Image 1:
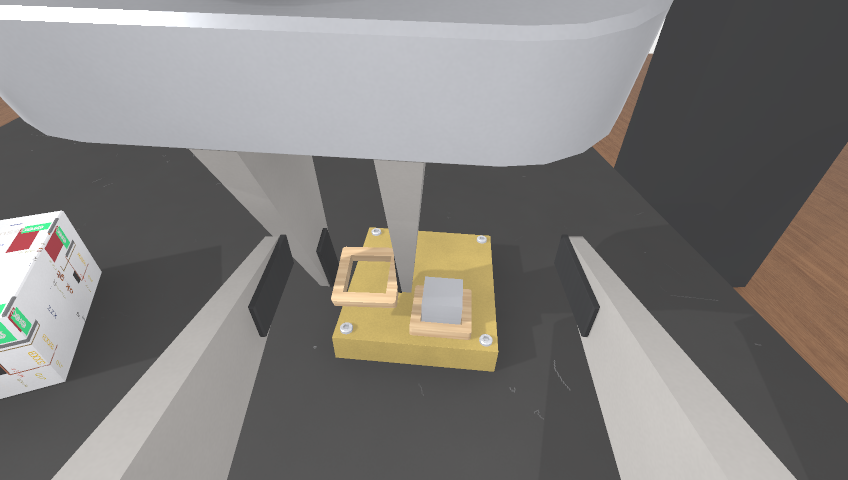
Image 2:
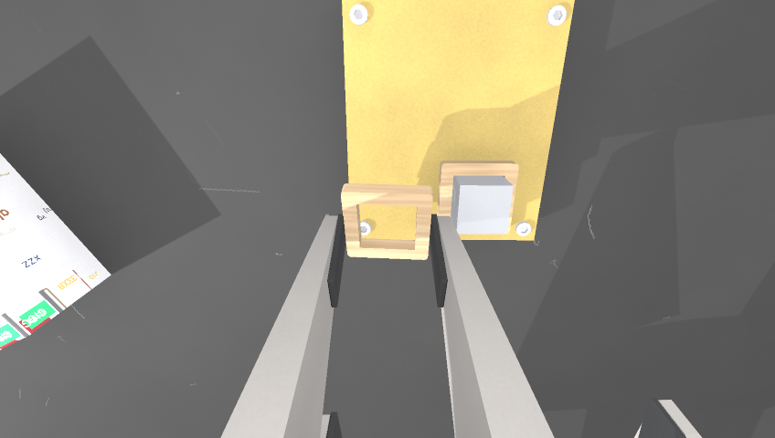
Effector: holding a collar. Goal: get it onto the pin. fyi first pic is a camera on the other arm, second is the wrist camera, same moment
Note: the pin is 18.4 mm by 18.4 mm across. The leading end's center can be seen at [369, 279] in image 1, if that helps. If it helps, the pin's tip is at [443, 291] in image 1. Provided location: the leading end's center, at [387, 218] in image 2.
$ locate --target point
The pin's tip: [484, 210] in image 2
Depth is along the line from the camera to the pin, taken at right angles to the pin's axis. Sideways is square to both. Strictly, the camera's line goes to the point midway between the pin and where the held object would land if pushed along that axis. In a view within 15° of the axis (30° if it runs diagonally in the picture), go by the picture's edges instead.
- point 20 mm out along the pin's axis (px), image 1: [445, 258]
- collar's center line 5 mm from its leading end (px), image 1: [367, 273]
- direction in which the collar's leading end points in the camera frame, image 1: [0.07, 0.58, 0.81]
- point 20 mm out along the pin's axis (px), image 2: [500, 233]
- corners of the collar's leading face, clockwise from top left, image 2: [342, 182], [432, 185], [427, 250], [349, 247]
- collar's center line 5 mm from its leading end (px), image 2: [386, 228]
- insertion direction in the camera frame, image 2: [0.00, -0.37, 0.93]
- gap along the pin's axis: 5.3 mm
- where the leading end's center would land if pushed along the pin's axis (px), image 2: [387, 213]
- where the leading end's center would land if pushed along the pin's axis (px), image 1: [370, 287]
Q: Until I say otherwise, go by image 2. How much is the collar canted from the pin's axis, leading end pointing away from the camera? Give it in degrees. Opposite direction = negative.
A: -15
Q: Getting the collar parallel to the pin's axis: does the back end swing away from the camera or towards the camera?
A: towards
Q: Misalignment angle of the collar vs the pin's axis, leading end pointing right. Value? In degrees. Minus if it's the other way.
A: 10
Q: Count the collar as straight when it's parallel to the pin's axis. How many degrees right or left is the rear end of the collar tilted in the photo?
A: 10° left.
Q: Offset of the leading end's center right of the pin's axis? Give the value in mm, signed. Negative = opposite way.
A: -32.3
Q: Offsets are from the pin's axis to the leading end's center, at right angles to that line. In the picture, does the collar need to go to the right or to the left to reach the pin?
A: It needs to go to the right.
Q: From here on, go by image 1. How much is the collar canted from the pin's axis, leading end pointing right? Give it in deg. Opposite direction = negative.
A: 6
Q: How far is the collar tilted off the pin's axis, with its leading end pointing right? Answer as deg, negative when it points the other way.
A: 6
